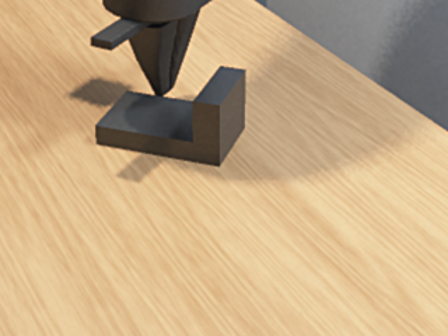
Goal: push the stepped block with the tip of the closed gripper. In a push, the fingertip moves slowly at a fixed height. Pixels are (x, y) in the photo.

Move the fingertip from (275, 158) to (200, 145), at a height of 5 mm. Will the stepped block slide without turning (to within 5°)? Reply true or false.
false
